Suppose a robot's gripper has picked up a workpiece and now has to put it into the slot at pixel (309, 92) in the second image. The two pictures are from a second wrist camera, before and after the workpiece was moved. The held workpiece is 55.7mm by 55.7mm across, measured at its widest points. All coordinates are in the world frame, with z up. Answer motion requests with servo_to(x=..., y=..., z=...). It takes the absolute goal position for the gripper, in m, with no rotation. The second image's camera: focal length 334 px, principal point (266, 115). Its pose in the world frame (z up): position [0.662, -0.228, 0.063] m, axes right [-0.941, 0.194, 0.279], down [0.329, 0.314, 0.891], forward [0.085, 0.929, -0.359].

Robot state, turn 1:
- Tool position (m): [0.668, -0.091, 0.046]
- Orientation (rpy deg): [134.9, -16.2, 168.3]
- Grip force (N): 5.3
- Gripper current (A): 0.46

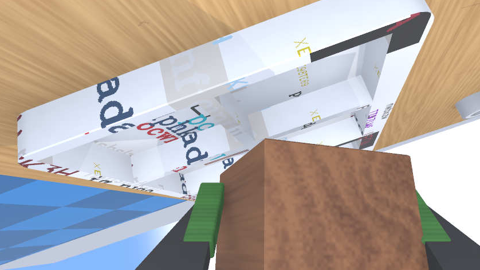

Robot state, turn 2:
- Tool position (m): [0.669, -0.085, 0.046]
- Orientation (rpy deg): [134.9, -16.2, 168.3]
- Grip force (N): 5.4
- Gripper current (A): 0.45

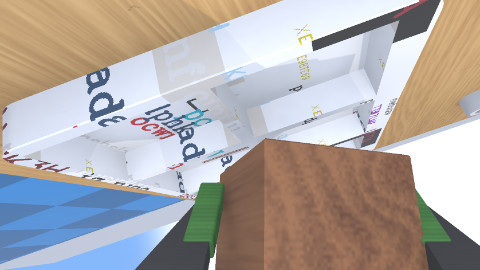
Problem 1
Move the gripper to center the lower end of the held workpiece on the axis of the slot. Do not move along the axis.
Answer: servo_to(x=0.658, y=-0.105, z=0.046)

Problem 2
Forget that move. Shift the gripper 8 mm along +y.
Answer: servo_to(x=0.669, y=-0.077, z=0.046)

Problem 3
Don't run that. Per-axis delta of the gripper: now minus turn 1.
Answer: [0.001, 0.006, 0.000]

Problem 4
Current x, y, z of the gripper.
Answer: [0.669, -0.085, 0.046]
